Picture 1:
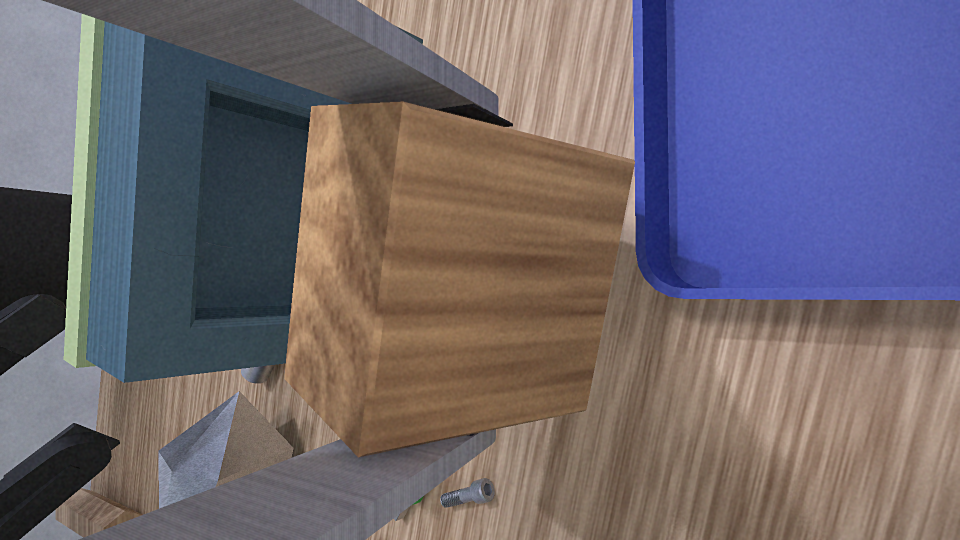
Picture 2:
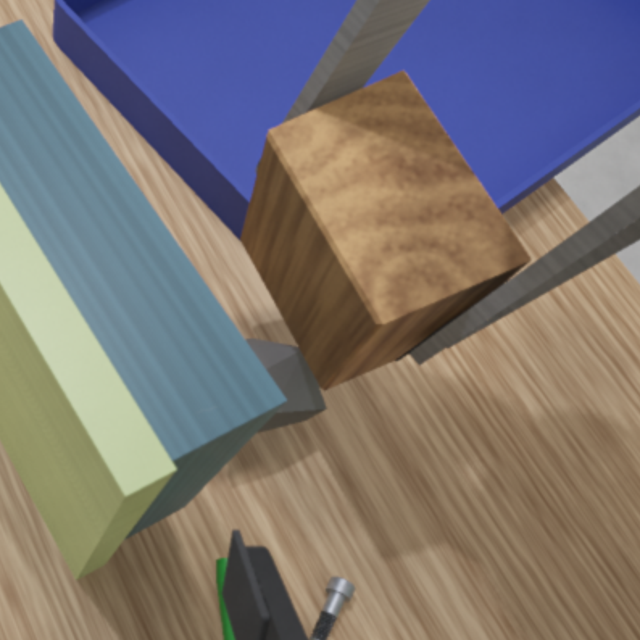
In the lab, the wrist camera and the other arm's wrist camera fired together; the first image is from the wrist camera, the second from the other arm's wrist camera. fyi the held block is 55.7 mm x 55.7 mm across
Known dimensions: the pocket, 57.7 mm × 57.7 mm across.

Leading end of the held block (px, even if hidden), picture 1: [412, 253]
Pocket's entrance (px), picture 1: [306, 218]
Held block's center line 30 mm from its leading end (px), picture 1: [493, 282]
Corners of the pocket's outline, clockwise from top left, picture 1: [214, 89], [389, 139], [373, 313], [198, 321]
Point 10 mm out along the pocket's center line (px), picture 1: [327, 219]
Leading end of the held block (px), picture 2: [296, 274]
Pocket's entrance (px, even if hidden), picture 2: [134, 331]
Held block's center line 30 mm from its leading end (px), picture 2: [399, 229]
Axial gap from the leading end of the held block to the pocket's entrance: 47.4 mm
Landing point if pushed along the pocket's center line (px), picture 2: [147, 346]
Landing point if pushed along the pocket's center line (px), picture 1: [297, 239]
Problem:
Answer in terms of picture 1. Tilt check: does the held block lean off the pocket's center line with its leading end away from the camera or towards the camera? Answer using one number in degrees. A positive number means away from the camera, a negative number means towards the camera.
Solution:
13
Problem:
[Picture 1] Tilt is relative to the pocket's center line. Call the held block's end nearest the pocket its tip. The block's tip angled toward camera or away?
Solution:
away
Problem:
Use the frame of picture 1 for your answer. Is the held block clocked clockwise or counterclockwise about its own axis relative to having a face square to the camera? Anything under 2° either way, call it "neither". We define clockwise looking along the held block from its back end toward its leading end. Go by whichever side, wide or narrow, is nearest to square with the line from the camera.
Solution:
Counterclockwise
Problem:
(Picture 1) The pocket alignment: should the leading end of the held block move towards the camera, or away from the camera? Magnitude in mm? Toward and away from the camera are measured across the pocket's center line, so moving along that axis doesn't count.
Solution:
Away, 2.4 mm
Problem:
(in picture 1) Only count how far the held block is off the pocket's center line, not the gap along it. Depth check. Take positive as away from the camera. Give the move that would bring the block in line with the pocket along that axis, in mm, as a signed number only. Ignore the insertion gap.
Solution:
+2.4
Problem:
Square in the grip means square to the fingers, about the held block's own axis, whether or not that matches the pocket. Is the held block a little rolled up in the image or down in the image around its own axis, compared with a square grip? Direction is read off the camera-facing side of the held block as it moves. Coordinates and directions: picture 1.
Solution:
Up
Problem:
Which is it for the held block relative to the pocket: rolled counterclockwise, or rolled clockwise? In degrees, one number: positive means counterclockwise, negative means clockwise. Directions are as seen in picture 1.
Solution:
2
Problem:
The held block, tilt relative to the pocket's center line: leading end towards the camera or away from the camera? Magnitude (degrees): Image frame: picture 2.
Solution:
Away, 14°
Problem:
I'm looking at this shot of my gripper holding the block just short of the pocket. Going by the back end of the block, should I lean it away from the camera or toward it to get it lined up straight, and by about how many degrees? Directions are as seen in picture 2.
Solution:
Away from the camera, 14°
